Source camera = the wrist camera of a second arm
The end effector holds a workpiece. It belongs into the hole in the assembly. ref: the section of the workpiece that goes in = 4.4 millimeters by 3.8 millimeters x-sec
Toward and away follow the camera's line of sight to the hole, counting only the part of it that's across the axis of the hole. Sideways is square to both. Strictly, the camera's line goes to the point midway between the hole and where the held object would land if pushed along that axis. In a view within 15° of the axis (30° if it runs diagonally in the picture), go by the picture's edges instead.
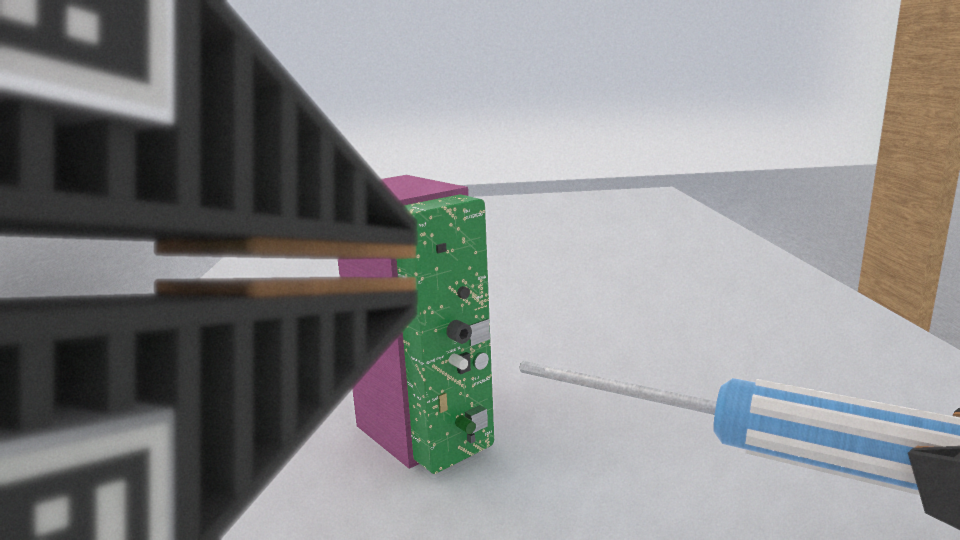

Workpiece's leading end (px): [521, 366]
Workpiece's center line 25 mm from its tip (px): [586, 380]
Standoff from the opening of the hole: 31.5 mm
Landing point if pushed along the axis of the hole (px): [468, 340]
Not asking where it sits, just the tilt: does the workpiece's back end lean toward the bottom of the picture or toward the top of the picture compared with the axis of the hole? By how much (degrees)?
12.6 degrees up
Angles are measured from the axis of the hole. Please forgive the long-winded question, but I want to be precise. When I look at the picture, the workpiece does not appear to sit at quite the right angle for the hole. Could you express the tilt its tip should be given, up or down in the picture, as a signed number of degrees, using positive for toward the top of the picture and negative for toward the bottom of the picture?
+12.6°
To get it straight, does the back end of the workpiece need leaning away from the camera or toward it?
Toward the camera
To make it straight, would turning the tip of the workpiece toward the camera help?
No
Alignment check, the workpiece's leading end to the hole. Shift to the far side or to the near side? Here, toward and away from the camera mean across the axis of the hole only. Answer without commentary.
Near side
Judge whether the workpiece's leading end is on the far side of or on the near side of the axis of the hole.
Far side
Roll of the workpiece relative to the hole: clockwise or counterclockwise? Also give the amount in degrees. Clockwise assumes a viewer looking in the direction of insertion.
Can't tell exactly from this view: probably between 3.0 degrees clockwise and 27.0 degrees counterclockwise. A closer look or another angle would help.
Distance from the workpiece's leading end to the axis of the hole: 4.3 mm
